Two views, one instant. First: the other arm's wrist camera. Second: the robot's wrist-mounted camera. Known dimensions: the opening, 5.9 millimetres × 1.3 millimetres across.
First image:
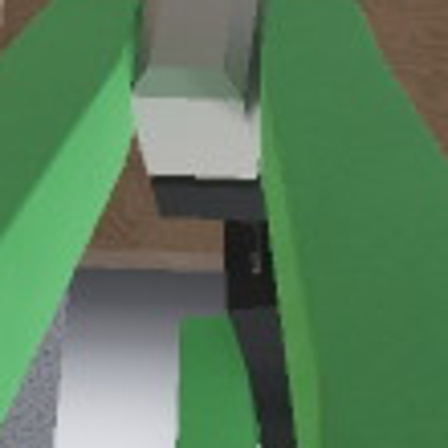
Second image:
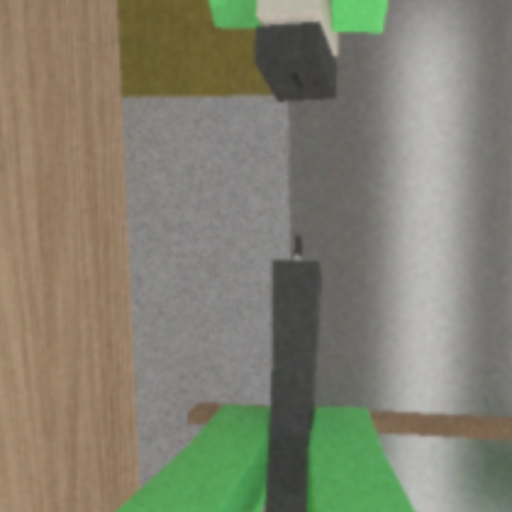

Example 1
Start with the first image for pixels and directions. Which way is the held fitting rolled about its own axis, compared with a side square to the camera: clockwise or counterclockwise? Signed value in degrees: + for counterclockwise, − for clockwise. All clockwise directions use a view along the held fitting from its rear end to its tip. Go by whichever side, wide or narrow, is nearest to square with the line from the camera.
7
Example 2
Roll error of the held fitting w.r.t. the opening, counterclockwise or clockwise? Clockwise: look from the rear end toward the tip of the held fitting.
Clockwise
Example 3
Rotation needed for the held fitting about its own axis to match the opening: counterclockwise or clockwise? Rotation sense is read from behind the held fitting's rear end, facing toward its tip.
Counterclockwise
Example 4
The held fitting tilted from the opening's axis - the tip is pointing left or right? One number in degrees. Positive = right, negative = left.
0
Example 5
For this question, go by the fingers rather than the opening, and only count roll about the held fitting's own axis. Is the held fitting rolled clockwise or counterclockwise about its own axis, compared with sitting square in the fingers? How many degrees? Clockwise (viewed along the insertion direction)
0°
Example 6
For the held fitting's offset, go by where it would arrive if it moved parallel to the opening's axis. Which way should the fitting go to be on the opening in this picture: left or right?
left
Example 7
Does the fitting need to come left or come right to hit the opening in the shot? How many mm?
Left, 2 mm
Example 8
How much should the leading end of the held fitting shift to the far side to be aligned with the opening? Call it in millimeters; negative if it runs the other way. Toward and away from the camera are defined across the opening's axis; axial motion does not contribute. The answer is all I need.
-5
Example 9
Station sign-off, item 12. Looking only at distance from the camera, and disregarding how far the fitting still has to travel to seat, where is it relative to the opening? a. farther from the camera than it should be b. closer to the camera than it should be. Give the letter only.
a
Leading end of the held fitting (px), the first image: [251, 232]
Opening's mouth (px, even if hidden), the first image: [221, 153]
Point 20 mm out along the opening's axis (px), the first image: [240, 245]
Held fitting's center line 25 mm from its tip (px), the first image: [268, 324]
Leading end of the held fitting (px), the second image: [299, 239]
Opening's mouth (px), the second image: [297, 81]
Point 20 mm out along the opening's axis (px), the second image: [293, 193]
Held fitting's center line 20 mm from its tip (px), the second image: [295, 357]
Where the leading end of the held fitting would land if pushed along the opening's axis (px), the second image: [304, 94]
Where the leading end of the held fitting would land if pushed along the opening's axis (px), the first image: [228, 111]
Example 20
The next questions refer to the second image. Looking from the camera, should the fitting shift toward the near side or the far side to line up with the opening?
Near side
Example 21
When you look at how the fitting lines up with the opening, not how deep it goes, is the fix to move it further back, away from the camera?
No
